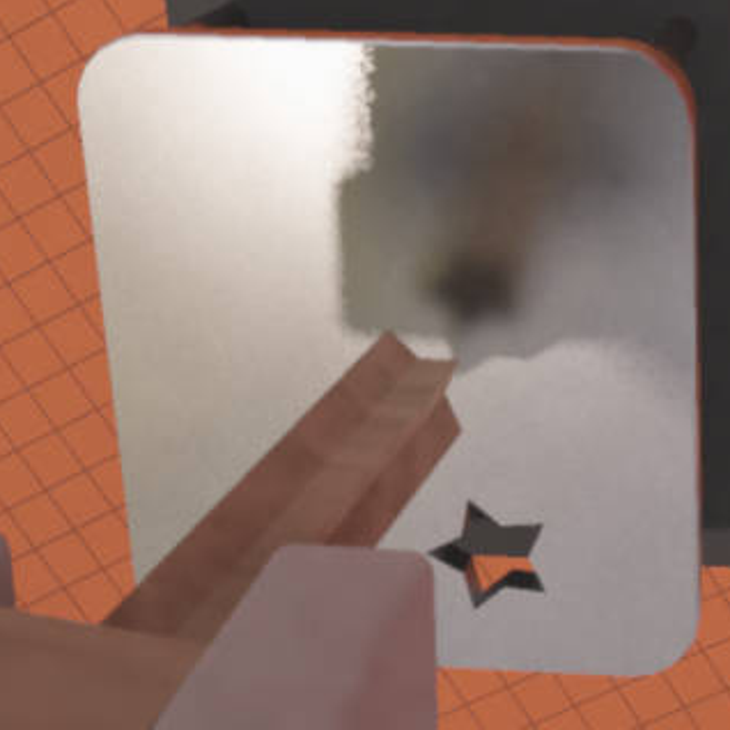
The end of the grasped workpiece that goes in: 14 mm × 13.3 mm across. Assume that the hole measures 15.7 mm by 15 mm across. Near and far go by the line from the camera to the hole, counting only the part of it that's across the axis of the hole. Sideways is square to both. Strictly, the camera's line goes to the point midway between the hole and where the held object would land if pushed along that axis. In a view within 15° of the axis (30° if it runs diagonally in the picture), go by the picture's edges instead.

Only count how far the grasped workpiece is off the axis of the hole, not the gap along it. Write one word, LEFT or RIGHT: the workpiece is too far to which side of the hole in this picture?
LEFT
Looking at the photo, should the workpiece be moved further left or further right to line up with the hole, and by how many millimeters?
Further right, 17 mm
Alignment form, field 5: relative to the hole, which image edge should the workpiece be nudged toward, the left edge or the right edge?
Right edge
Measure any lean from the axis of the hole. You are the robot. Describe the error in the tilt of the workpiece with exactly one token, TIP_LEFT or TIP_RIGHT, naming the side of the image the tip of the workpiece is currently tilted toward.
TIP_RIGHT
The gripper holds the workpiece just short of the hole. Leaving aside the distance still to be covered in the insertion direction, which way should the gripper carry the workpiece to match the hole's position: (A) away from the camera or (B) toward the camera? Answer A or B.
A
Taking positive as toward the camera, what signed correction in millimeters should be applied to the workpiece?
-24 mm
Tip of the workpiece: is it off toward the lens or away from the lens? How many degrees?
Toward the lens, 4°
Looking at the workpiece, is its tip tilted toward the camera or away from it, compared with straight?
toward
